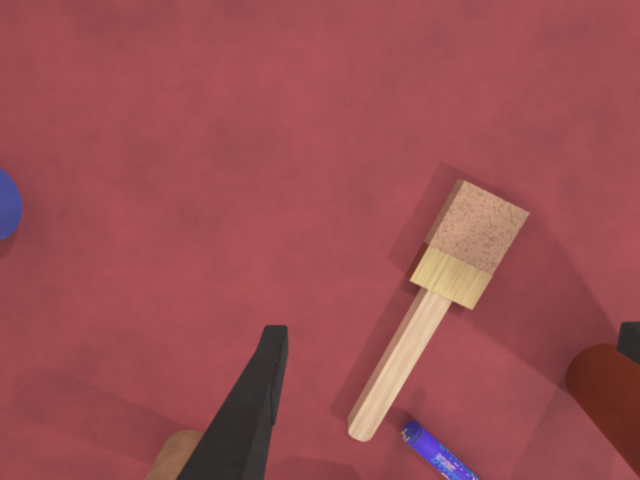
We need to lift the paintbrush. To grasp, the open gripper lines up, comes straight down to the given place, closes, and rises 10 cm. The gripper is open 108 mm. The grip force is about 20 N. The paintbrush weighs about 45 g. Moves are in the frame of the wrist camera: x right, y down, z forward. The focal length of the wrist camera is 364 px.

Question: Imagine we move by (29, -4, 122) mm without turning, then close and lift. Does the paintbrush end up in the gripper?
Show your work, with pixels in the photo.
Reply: Open fingertips: (348, 283) and (511, 281)
Their height above the table: 7 mm
Way in: clear.
The fingers overlap it by 6 mm from their tips.
Width at the pads: 50 mm
Once gripped, the pads press on it about 10° from head-on.
Weight: about 45 g
Center of mass: (434, 297), 12 mm horizontally from the middle of where it's gripped
The pads can hold that.
Answer: Yes.

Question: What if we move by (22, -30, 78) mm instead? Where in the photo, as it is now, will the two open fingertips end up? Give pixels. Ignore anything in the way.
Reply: (341, 245) and (540, 242)

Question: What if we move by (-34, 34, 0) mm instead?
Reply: (185, 442) and (513, 440)

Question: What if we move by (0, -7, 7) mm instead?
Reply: (290, 314) and (601, 311)

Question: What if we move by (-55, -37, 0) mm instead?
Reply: (123, 227) and (450, 223)
